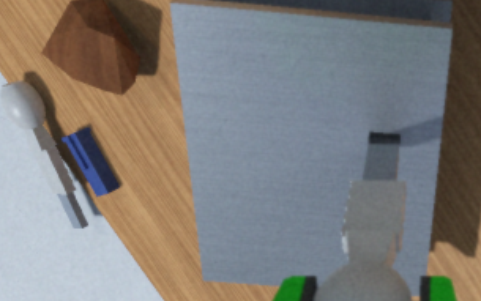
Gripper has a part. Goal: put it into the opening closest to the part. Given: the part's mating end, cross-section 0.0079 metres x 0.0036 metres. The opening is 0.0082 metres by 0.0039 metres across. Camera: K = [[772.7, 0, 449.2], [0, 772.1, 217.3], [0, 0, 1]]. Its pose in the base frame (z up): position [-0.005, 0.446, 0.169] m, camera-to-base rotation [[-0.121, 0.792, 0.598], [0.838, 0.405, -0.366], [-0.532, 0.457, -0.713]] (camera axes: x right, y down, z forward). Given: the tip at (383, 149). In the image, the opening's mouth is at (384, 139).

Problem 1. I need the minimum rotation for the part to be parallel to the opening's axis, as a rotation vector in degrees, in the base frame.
[0, 0, 0]

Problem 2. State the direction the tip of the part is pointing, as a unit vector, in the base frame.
[0.02, -0.53, -0.85]

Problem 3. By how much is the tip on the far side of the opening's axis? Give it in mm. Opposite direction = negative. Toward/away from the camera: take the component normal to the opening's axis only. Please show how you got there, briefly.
Tip at (383, 149), opening at (384, 139)
Gap along the axis ≈ 2.5 mm
Pushed straight in, it lands at (384, 144)
Its miss has a component of 5.3 px further from the camera
Scale that way ≈ 3.32 px/mm
Offset = 5.3 / 3.32 = 1.6 mm
Final answer: 1.6

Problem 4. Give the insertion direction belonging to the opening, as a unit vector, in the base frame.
[0.02, -0.53, -0.85]
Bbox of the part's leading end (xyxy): [367, 143, 399, 155]
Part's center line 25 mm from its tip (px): (376, 206)
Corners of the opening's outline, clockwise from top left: (368, 131), (400, 134), (399, 147), (368, 144)
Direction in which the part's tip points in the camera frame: [0.00, -0.59, 0.81]
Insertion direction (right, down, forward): [0.00, -0.59, 0.81]
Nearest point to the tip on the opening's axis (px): (383, 144)
